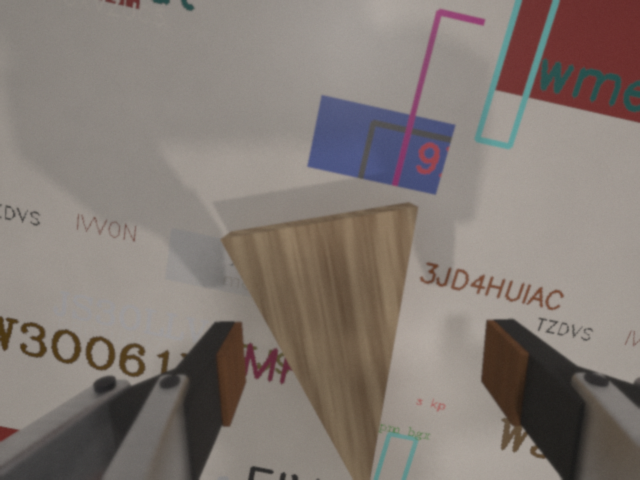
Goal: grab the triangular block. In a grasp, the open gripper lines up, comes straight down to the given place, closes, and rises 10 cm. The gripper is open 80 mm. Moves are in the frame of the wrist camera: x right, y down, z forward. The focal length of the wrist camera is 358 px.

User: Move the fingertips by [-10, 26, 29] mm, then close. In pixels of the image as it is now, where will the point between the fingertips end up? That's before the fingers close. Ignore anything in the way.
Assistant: [330, 392]

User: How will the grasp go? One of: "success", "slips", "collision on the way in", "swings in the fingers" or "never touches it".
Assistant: success

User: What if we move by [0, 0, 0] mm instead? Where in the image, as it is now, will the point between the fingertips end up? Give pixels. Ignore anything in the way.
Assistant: [361, 351]

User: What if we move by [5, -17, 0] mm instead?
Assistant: [378, 300]
